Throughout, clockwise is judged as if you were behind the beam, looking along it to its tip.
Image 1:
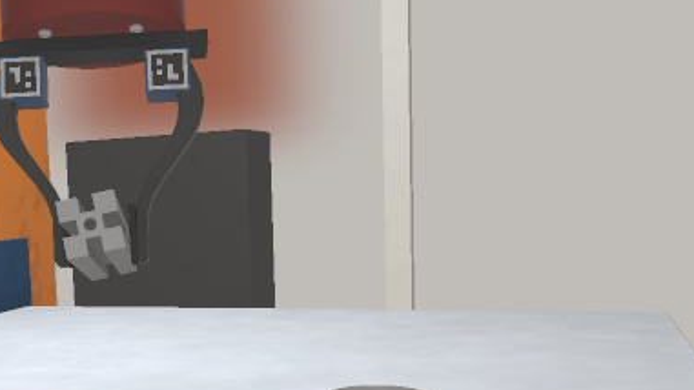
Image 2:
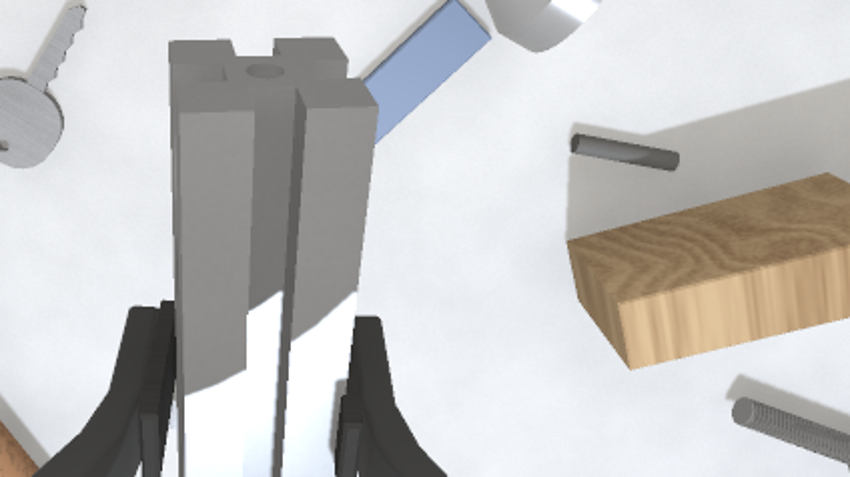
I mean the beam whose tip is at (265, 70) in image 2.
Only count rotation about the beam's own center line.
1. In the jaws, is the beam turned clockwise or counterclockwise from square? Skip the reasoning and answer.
clockwise
